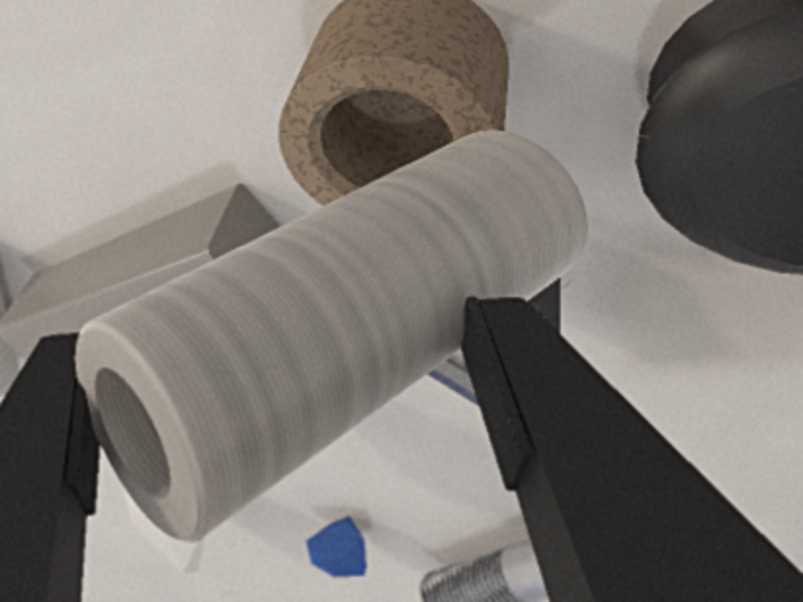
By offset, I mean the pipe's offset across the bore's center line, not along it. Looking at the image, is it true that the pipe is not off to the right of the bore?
No
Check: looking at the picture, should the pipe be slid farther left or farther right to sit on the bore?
Farther left
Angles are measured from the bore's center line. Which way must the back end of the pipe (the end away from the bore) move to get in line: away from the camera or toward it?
Away from the camera
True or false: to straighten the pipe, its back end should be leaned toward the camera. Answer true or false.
false
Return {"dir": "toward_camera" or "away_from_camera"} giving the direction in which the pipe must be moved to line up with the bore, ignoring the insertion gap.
{"dir": "away_from_camera"}
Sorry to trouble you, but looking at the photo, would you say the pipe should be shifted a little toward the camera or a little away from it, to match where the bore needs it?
away
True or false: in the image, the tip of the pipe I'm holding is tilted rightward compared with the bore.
True
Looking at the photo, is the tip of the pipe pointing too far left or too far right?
It's pointing too far right.
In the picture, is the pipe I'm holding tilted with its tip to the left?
No
